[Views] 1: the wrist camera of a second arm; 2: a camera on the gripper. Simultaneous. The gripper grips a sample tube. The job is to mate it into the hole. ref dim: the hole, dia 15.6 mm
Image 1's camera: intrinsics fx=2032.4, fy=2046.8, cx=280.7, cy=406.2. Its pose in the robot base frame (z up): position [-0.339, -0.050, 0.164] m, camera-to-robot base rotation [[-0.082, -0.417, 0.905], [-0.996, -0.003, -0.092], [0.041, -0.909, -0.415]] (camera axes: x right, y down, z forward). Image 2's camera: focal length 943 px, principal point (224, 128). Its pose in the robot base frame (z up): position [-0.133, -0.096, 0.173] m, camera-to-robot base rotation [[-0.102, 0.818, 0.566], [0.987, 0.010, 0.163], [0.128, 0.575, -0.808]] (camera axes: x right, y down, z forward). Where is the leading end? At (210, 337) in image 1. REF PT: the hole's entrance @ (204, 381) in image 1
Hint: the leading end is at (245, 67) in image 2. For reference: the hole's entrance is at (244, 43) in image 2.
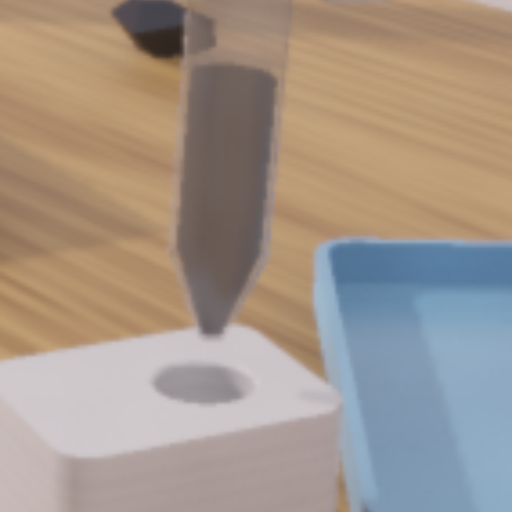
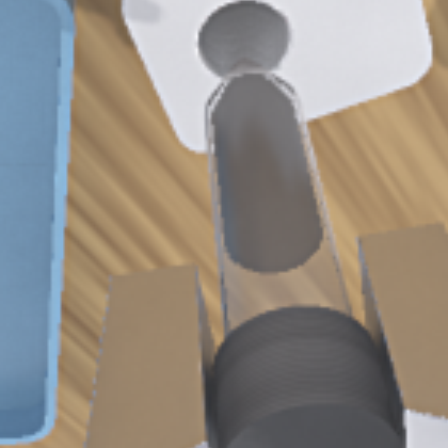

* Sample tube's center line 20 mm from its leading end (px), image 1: (221, 210)
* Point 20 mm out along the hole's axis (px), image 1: (207, 257)
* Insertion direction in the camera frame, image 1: [-0.04, 0.91, 0.41]
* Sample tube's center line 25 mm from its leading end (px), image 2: (261, 163)
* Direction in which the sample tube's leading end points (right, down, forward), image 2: [-0.07, -0.58, 0.81]
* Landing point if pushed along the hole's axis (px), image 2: (239, 45)
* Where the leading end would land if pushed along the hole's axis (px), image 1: (209, 380)
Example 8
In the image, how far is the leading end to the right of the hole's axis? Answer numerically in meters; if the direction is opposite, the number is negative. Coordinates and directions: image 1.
+0.0008
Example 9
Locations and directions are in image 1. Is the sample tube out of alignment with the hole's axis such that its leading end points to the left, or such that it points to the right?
Left
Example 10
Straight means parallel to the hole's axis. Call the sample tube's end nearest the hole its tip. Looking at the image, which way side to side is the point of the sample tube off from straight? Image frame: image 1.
Left
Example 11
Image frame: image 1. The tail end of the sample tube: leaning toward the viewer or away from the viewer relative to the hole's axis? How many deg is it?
1° away
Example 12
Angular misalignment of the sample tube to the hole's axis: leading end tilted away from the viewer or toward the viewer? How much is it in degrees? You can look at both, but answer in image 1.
1° toward
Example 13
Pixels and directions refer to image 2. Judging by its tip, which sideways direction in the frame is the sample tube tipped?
Right
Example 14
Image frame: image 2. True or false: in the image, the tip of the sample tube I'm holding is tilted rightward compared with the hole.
True
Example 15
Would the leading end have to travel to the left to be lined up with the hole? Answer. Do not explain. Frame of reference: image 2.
No
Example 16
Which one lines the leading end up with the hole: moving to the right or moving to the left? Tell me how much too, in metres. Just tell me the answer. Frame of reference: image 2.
0.0009 m right
